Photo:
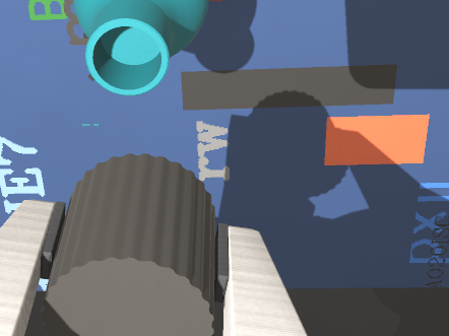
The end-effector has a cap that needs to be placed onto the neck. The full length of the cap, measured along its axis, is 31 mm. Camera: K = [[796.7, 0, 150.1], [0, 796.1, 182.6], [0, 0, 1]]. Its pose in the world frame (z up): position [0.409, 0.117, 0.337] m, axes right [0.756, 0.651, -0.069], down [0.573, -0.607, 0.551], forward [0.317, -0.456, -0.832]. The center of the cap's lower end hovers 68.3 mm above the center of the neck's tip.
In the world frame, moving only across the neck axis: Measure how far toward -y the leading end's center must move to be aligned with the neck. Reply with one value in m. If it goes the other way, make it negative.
0.0042
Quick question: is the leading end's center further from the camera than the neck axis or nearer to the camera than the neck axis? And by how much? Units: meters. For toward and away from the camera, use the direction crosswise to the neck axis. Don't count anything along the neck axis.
further, 0.0010 m
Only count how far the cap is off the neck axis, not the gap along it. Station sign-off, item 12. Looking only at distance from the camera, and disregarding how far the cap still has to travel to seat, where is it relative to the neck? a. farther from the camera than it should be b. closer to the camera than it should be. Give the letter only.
a
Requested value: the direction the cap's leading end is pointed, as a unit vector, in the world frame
[-0.01, 0.02, -1.00]
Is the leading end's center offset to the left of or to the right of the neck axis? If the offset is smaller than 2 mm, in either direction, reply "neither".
right
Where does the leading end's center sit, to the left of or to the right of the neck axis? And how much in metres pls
right, 0.0097 m
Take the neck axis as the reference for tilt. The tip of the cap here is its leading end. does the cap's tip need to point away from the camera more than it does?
yes
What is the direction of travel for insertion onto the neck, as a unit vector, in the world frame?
[0.00, 0.00, -1.00]
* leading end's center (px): (141, 214)
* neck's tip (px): (127, 58)
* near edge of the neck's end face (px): (133, 21)
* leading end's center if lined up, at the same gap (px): (95, 202)
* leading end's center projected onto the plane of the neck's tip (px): (161, 68)
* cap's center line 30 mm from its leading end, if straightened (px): (128, 317)
